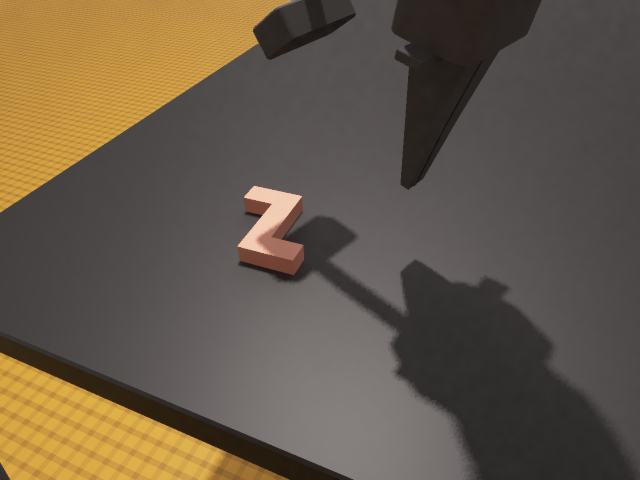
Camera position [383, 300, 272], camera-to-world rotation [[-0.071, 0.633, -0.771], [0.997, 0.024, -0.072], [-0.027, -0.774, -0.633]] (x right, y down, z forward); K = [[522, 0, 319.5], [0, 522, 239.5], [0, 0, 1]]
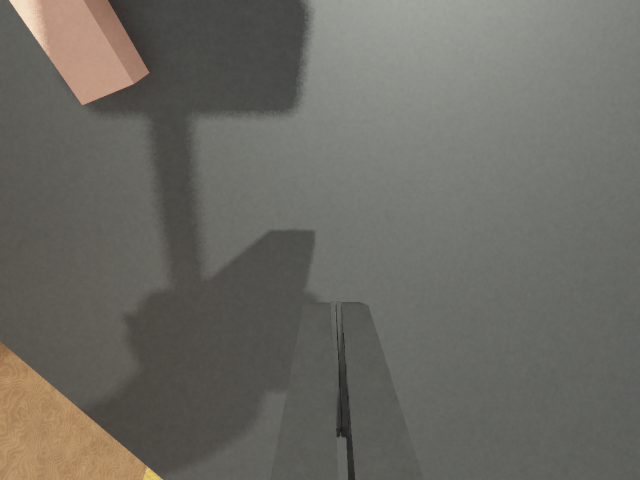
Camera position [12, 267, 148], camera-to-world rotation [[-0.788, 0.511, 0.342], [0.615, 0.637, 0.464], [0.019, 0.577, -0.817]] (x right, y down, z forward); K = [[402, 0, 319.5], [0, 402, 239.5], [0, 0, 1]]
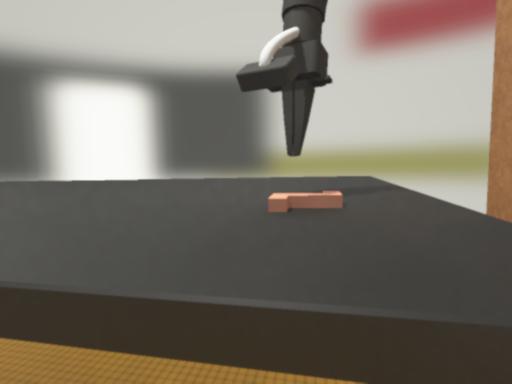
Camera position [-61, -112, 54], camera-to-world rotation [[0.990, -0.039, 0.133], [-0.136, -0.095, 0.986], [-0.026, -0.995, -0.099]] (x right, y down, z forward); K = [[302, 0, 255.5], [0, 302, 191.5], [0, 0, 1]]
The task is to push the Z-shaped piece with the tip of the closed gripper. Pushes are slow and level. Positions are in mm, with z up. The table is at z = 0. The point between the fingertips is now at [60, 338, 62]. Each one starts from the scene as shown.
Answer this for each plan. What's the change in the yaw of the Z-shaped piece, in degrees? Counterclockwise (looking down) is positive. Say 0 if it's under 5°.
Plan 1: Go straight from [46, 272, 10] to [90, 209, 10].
-37
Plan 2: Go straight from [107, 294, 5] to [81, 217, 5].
-28
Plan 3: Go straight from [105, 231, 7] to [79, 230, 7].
0
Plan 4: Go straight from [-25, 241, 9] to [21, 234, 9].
0
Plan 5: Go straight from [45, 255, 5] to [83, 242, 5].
-16
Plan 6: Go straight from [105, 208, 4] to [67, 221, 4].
0
